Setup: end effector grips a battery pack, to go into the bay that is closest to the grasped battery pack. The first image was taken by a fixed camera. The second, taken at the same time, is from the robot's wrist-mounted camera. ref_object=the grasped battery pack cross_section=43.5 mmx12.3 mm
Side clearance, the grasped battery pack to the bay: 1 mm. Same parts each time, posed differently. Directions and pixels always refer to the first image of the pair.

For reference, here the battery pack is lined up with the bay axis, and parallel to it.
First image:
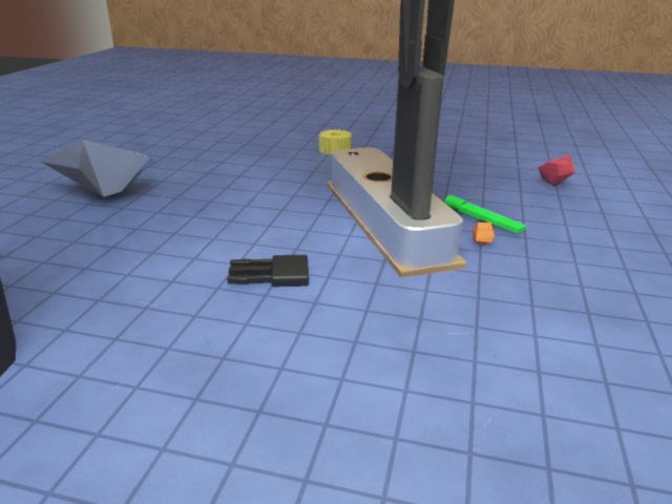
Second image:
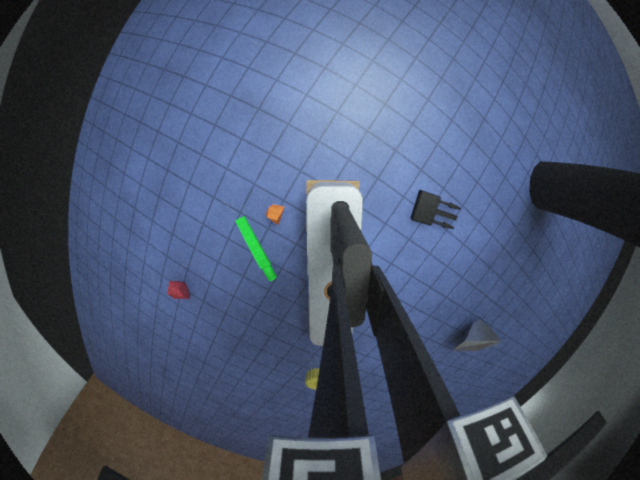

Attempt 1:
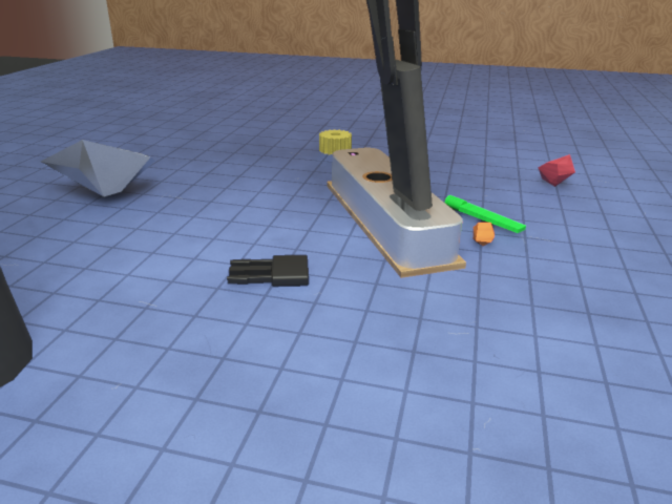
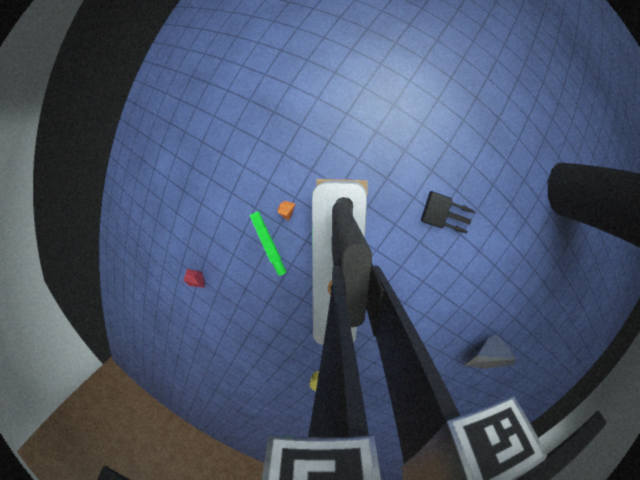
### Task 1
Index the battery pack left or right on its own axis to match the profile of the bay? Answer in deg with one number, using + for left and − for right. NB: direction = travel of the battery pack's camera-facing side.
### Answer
0.0

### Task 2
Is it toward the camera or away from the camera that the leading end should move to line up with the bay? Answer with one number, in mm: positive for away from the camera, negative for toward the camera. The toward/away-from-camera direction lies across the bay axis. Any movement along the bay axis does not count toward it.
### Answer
-3.2

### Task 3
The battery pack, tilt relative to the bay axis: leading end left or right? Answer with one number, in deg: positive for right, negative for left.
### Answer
9.8

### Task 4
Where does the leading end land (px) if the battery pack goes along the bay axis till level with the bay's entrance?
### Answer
(411, 204)

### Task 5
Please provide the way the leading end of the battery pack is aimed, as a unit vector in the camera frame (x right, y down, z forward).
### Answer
[0.16, 0.87, 0.46]

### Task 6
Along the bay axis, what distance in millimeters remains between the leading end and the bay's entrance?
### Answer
4.0 mm

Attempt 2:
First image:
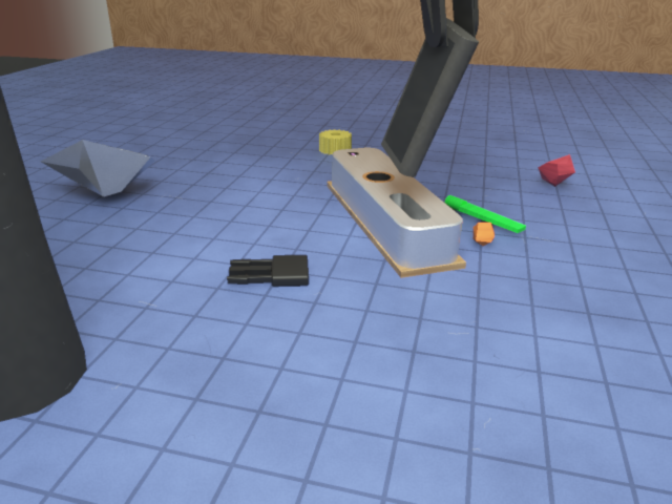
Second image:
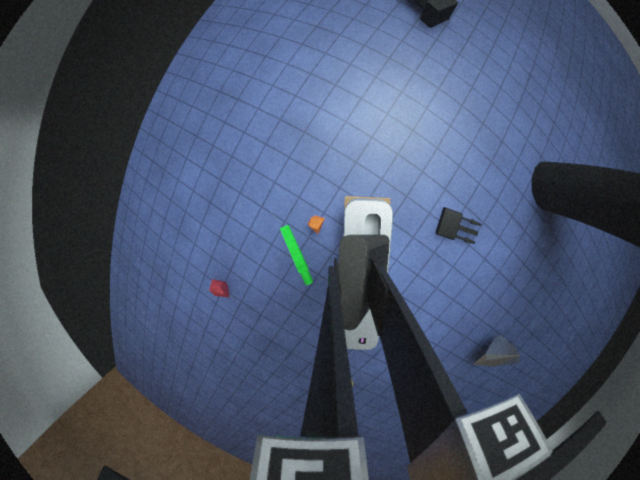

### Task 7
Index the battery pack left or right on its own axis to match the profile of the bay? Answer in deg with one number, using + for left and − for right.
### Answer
0.0

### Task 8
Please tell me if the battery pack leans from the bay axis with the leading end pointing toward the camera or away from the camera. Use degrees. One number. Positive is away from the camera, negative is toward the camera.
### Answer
4.1

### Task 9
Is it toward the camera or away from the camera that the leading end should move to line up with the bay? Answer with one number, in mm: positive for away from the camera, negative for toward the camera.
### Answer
-8.4

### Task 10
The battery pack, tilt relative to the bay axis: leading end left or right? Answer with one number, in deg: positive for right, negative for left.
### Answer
-18.9

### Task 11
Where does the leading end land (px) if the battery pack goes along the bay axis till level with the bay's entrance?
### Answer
(394, 200)

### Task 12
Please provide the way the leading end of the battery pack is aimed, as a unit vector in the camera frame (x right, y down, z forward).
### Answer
[-0.32, 0.77, 0.55]

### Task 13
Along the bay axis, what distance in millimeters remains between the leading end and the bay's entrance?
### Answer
28.6 mm

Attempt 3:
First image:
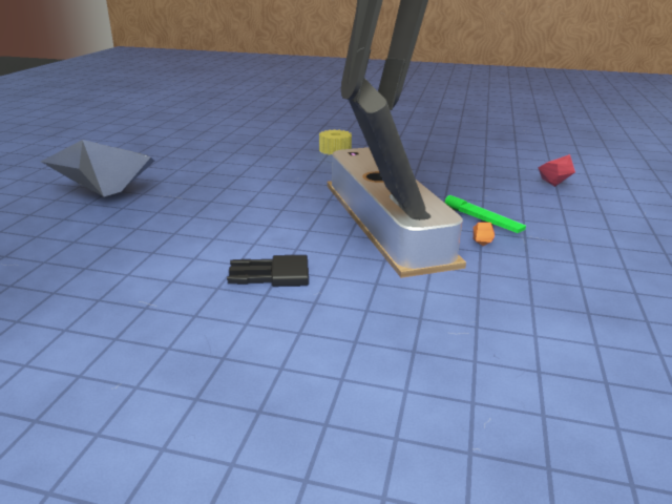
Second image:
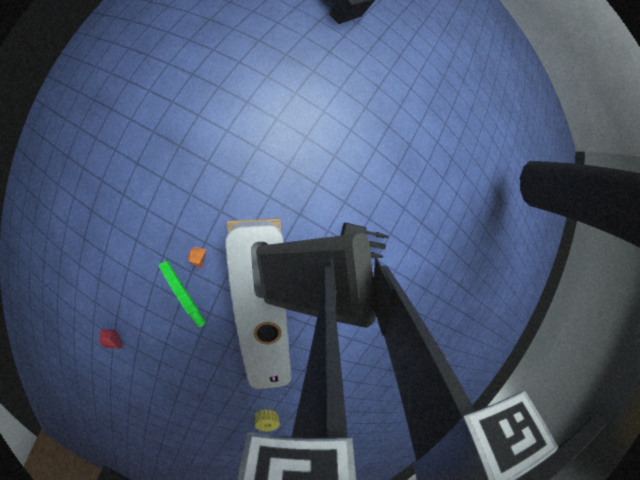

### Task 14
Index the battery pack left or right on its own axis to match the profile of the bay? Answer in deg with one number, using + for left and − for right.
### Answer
1.6

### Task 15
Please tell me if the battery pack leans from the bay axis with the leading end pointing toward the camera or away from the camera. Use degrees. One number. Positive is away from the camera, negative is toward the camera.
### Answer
25.6

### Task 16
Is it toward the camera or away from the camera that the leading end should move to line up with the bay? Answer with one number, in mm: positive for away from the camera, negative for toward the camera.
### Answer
0.7

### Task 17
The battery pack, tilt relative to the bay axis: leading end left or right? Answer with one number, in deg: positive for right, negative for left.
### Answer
18.2

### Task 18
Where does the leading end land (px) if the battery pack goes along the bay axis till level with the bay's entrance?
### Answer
(404, 206)

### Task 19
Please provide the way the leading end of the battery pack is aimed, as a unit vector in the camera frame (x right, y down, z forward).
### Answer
[0.37, 0.59, 0.72]

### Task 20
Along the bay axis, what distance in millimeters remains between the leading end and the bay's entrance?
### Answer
6.8 mm

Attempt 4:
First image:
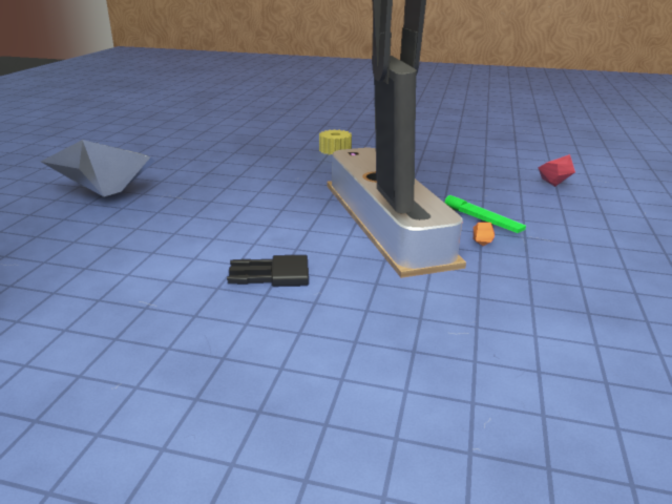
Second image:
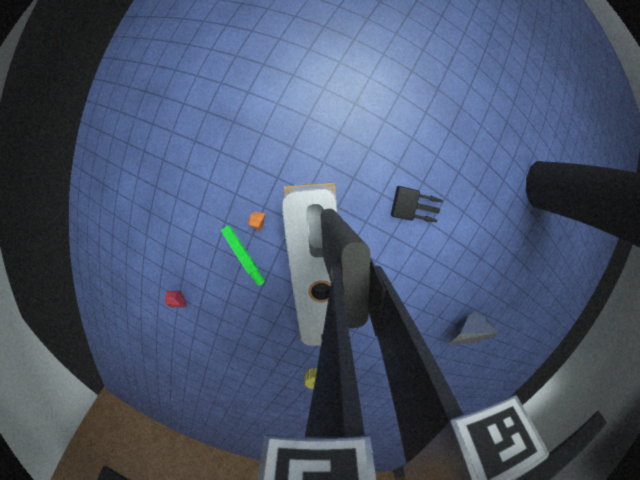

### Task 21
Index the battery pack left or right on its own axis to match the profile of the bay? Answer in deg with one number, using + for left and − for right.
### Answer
-0.8

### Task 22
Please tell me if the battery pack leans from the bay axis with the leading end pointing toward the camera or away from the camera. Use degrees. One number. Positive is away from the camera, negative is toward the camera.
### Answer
5.0

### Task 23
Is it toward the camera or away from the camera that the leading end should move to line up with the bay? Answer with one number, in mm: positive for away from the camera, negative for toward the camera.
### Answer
2.0

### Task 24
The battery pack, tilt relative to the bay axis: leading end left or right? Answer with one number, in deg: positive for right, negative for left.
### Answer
3.6

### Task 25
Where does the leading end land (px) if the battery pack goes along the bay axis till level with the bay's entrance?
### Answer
(394, 206)

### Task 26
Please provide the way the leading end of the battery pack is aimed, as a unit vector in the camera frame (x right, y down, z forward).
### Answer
[0.07, 0.84, 0.54]

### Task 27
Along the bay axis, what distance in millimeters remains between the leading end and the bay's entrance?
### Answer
5.5 mm

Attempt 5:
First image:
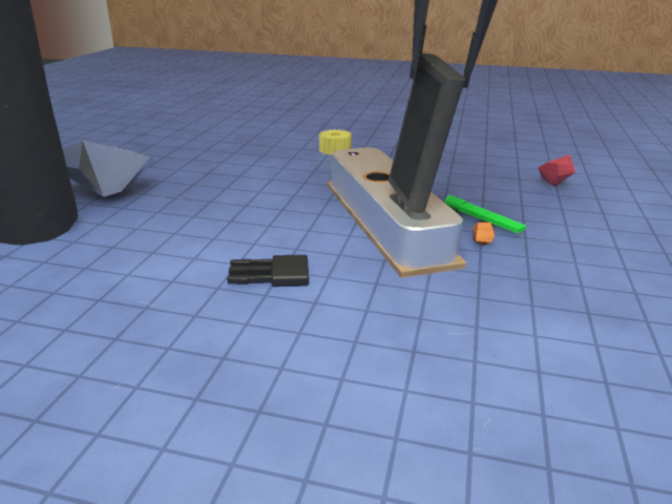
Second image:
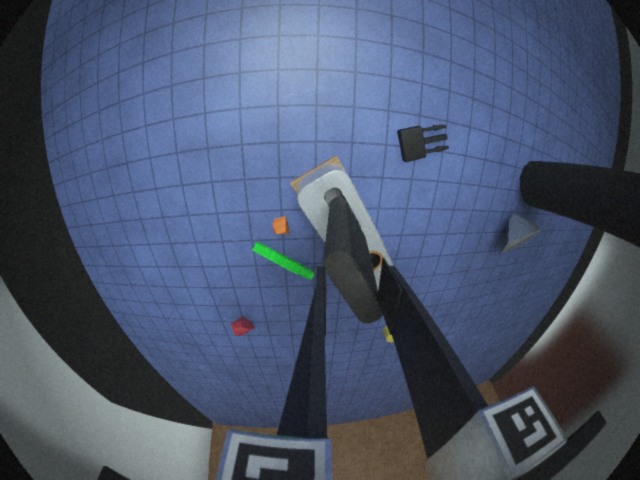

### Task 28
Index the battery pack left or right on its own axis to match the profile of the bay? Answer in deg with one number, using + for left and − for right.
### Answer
0.7

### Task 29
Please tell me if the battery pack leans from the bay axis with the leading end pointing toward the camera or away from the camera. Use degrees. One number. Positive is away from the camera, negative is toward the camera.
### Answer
6.3

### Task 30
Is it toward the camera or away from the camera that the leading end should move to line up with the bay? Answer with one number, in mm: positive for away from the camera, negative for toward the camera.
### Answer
-5.3

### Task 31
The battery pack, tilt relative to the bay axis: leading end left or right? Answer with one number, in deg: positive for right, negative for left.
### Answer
-9.8

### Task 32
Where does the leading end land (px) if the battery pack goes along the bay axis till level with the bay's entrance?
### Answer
(405, 202)

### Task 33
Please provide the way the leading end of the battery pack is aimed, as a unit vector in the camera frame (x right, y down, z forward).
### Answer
[-0.16, 0.80, 0.58]

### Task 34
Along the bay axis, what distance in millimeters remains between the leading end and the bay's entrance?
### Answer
5.6 mm
